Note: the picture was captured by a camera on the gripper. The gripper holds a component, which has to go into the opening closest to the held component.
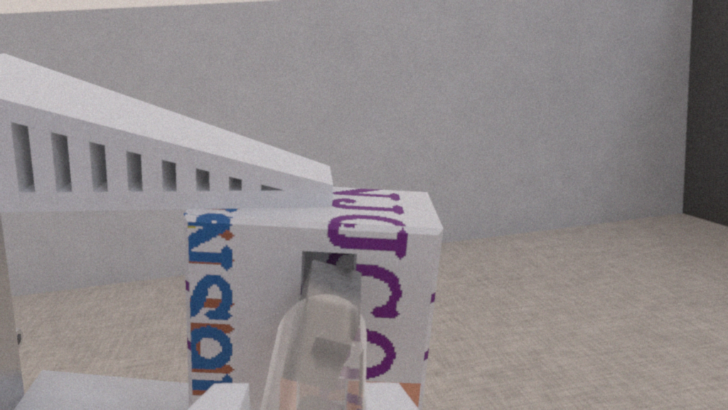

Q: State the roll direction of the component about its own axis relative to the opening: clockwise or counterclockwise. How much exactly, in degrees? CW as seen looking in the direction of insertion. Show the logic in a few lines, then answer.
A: Across its tip, its midline runs from x=303, y=290 to x=348, y=302
Matched to the opening, that would run from x=302, y=295 to x=349, y=298
So it's rolled about 13° clockwise
=> Clockwise, 13°

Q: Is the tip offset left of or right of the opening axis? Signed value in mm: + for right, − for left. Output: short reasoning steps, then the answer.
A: Tip at x=326, y=296, opening at x=327, y=291
Gap along the axis ≈ 1.5 mm
Pushed straight in, it lands at x=326, y=292
Its miss has a component of 1.2 px left
Scale that way ≈ 5.86 px/mm
Offset = 1.2 / 5.86 = 0.2 mm
=> -0.2

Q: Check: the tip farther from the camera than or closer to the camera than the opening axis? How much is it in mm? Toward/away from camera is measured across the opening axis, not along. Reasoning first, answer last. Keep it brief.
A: Tip at x=326, y=296, opening at x=327, y=291
Gap along the axis ≈ 1.5 mm
Pushed straight in, it lands at x=326, y=292
Its miss has a component of 0.9 px farther from the camera
Scale that way ≈ 5.28 px/mm
Offset = 0.9 / 5.28 = 0.2 mm
=> Farther, 0.2 mm

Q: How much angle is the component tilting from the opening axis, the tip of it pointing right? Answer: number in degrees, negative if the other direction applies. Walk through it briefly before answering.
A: Tip at x=326, y=296
20 mm back along its center line: x=316, y=384
If it were straight, that would be at x=321, y=365
The difference has a component of 4.2 px left
At about 7.29 px/mm, that's 4.2 / 7.29 = 0.6 mm
Its tail end leans asin(0.6 / 20) = 2° that way, so its tip points right
=> +2

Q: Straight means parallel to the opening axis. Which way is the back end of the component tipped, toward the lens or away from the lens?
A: Away from the lens

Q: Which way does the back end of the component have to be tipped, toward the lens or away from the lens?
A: Toward the lens

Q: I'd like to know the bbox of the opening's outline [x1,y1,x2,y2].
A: [299, 250, 357, 330]

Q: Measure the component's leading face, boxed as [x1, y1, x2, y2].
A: [293, 259, 359, 331]

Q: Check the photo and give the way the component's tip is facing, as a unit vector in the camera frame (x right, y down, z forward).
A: [0.01, -0.47, 0.89]

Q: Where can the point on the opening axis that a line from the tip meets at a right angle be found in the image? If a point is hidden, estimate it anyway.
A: x=327, y=295
